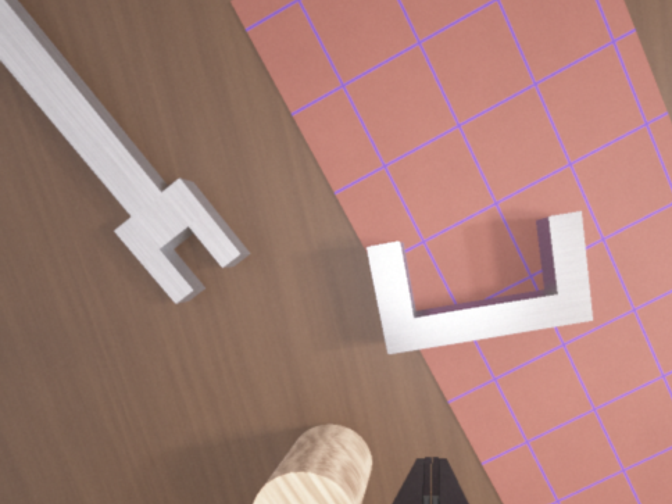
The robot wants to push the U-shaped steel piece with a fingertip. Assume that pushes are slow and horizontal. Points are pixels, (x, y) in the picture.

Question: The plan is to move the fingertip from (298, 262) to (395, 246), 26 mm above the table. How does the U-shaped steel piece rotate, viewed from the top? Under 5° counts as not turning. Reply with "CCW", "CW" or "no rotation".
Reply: CW
